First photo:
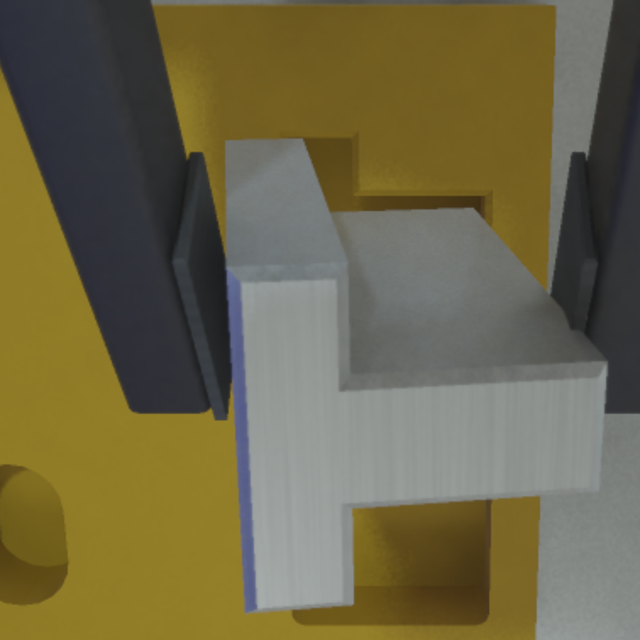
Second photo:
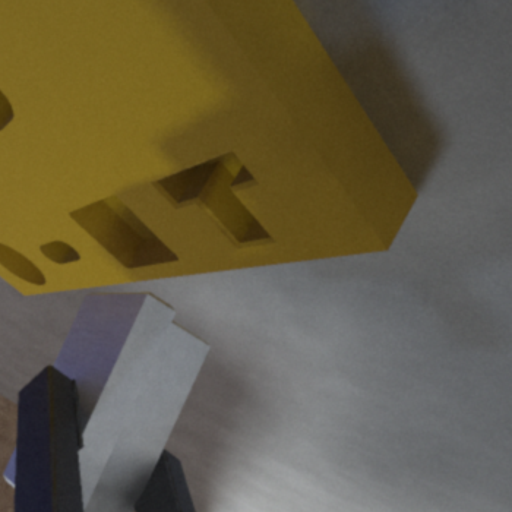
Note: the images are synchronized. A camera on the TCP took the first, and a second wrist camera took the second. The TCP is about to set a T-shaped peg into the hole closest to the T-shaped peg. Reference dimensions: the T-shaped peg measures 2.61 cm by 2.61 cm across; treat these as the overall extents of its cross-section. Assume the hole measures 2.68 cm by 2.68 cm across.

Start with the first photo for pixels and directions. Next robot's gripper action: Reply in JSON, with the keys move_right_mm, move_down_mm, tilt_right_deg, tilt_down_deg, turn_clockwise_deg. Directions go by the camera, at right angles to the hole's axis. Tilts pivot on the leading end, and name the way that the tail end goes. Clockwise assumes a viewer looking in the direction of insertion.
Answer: {"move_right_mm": 2.8, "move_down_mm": 4.9, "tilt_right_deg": -9, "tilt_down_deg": -3, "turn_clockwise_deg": 0}
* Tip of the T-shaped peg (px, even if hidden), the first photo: [353, 255]
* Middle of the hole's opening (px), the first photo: [387, 236]
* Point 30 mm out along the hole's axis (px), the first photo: [380, 289]
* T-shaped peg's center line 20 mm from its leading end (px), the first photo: [375, 312]
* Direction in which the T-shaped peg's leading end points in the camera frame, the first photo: [-0.15, -0.34, 0.93]
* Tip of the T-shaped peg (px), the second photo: [158, 317]
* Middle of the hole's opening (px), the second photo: [222, 208]
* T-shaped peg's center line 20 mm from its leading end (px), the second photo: [121, 396]
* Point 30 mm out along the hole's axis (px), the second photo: [162, 308]
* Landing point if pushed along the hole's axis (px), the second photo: [230, 196]
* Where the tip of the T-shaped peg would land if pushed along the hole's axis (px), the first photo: [366, 201]
